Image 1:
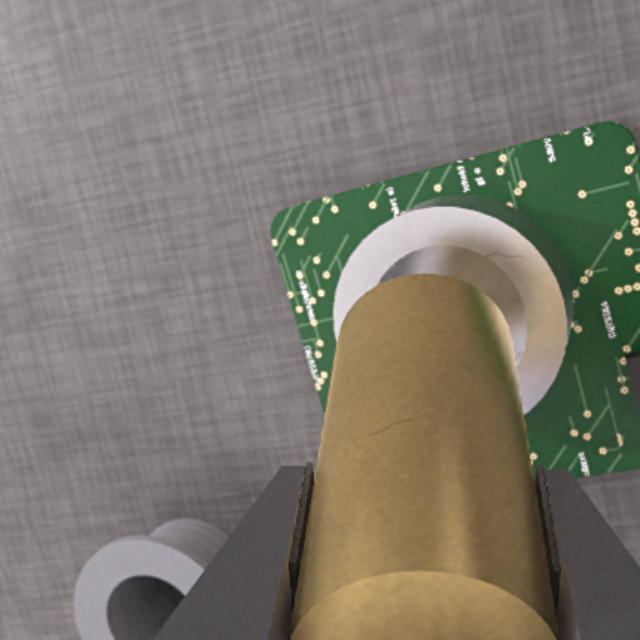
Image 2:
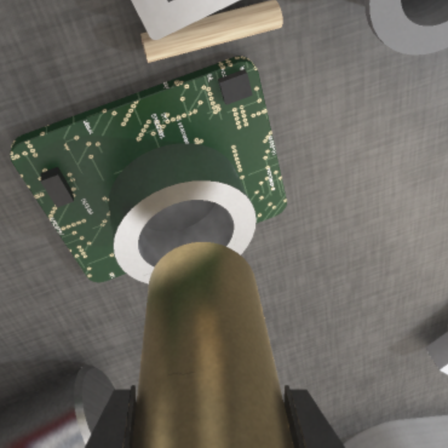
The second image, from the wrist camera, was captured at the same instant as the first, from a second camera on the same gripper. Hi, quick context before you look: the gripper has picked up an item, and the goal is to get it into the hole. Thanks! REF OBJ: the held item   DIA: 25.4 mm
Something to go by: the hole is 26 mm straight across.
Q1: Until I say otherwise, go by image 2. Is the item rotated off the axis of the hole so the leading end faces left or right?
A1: right
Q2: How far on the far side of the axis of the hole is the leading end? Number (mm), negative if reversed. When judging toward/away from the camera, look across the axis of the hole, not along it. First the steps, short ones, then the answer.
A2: Image 2: leading end at (202, 289), hole at (186, 237)
Image 1: leading end at (424, 351), hole at (446, 324)
Let g be the gap along the axis, d the offset away from image 2's camera, and s the offset to the right in image 2
s ≈ -0.1 mm
In image 2 it looks 12.2 mm out along the axis: 0.76 g + 0.65 d = 12.2
In image 1 it looks 4.9 mm out along the axis: 0.33 g - 0.64 d + 0.7 s = 4.9
Solving: g = 15.7 mm, d = 0.4 mm
Answer: 0.4
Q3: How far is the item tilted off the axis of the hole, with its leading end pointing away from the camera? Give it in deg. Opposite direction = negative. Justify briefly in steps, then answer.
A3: If it were straight, the item would be seen about 56° from end-on
It's seen about 39° from end-on
Its rear end leans 56 - 39 = 17° toward the camera, so its leading end points away from the camera
Answer: 17
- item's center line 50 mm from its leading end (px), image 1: (423, 629)
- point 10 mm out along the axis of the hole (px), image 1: (432, 341)
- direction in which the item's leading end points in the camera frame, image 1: [0.05, -0.47, 0.88]
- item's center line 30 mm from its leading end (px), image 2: (209, 407)
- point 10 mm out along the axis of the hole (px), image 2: (196, 268)
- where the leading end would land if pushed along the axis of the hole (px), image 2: (186, 237)
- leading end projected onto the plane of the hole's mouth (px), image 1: (446, 323)
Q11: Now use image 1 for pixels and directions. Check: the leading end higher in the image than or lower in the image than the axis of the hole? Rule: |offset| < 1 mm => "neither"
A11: neither
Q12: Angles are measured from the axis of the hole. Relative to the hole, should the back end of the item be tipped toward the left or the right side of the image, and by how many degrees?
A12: Toward the left side, 12 degrees
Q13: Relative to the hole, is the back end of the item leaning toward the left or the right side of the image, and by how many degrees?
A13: Toward the right side, 12 degrees
